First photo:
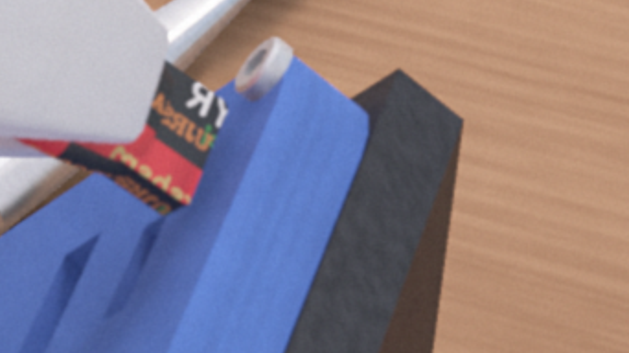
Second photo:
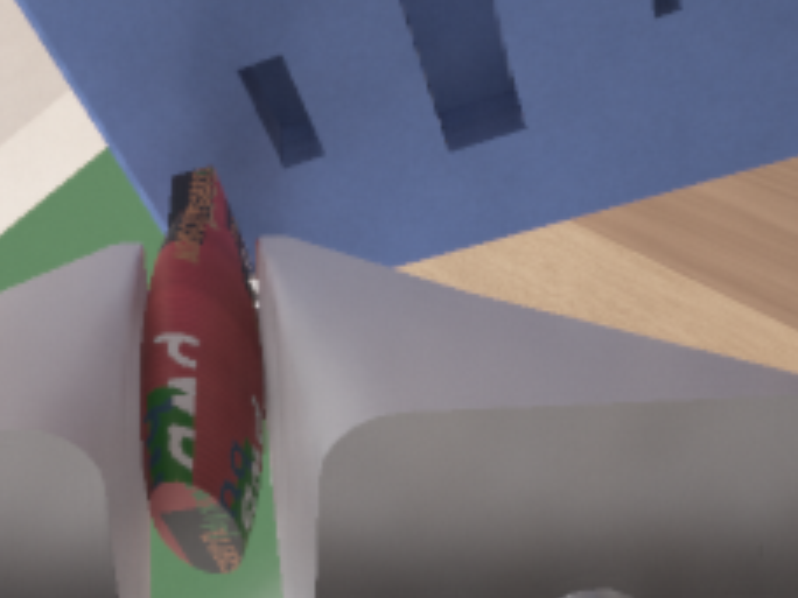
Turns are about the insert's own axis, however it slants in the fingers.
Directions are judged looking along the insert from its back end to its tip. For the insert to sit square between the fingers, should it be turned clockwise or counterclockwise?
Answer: clockwise
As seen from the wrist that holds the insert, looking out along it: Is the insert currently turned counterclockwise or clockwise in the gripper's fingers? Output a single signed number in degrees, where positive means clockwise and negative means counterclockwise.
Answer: -17
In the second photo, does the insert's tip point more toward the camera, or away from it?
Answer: away
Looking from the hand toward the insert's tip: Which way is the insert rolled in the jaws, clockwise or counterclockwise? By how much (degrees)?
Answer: counterclockwise, 17°
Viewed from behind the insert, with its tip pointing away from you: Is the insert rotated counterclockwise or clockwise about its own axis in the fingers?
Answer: counterclockwise
